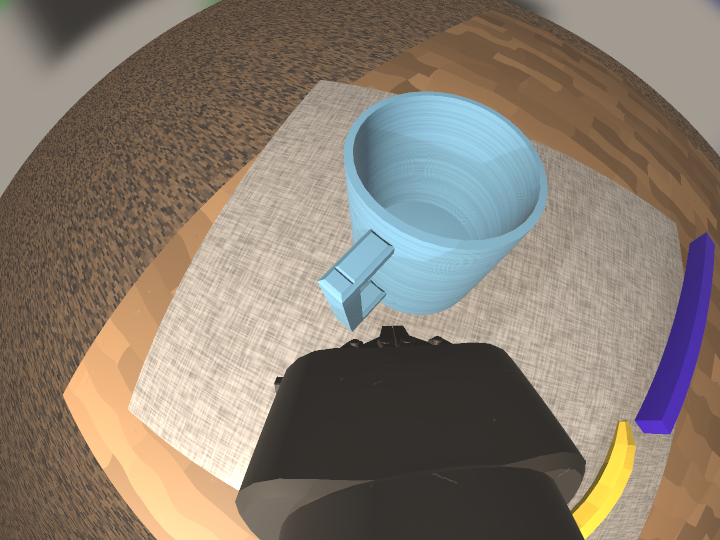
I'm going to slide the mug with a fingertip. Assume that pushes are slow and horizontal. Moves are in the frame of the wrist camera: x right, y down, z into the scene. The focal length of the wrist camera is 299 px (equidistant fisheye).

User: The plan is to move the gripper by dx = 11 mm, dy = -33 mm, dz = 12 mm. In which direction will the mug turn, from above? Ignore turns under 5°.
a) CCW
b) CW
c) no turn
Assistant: c

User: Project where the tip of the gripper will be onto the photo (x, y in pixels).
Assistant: (408, 281)

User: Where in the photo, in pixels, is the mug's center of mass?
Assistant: (422, 229)
